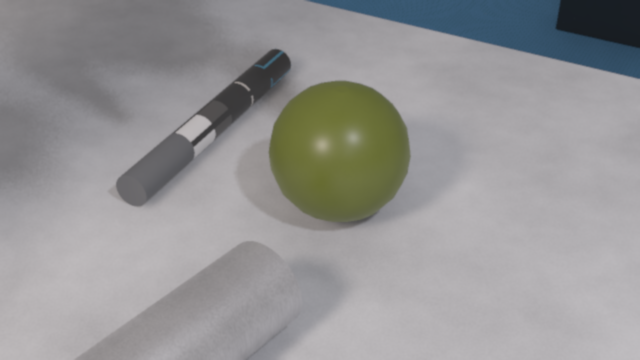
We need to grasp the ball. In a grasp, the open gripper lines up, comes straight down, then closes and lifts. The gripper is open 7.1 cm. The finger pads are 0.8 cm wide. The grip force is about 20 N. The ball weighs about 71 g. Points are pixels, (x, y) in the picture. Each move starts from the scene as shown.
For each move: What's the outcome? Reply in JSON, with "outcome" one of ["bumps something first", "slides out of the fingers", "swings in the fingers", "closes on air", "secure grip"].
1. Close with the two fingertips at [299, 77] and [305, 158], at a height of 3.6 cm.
{"outcome": "bumps something first"}
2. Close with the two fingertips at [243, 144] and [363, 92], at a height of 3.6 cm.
{"outcome": "slides out of the fingers"}
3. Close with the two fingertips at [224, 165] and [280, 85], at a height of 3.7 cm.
{"outcome": "closes on air"}
